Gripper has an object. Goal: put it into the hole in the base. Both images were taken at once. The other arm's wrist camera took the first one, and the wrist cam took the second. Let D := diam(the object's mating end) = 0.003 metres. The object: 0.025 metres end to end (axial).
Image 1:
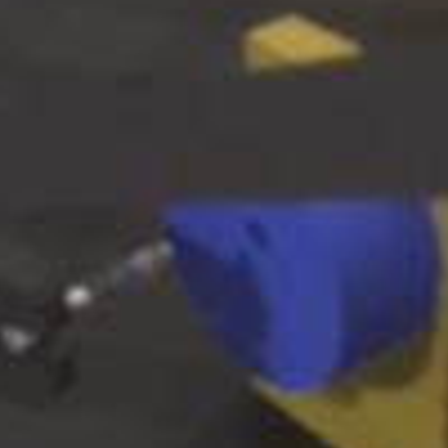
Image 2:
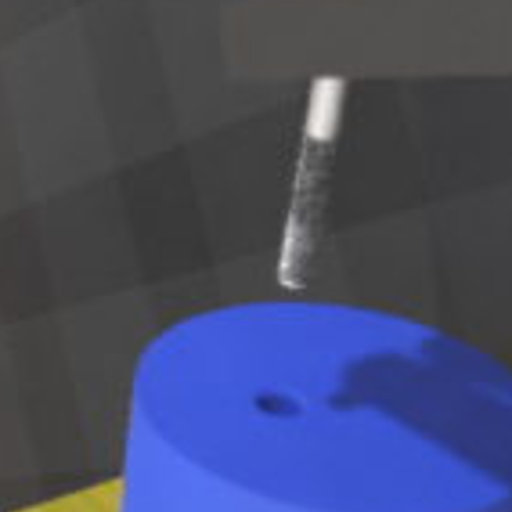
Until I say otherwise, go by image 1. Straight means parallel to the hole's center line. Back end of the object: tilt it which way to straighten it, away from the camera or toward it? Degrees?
Toward the camera, 2°
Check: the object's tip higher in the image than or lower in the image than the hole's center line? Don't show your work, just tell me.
higher
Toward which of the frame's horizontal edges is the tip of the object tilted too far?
Toward the top edge
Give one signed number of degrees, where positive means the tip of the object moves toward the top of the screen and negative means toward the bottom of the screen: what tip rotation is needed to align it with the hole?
-3
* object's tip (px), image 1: [165, 253]
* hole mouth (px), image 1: [255, 238]
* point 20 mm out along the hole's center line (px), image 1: [140, 294]
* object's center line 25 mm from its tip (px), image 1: [12, 335]
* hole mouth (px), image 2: [280, 402]
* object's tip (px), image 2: [293, 281]
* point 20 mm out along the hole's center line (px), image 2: [309, 204]
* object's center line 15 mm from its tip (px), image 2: [324, 120]
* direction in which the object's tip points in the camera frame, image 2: [-0.17, 0.95, 0.27]
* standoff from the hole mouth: 14 mm
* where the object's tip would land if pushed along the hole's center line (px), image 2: [273, 420]
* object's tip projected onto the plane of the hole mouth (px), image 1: [245, 215]
